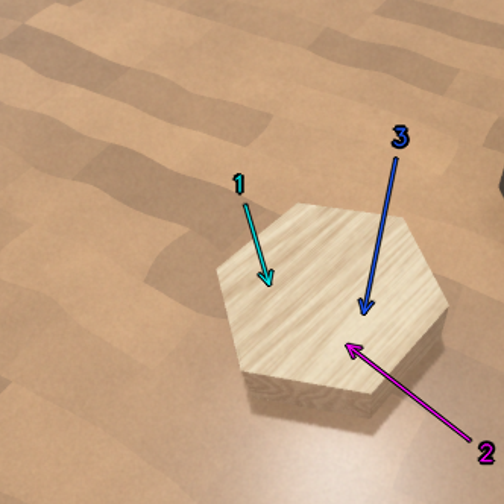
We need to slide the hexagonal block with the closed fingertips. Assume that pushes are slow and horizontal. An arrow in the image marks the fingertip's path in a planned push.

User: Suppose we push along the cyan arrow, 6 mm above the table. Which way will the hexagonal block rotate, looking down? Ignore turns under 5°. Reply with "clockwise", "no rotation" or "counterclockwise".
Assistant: counterclockwise
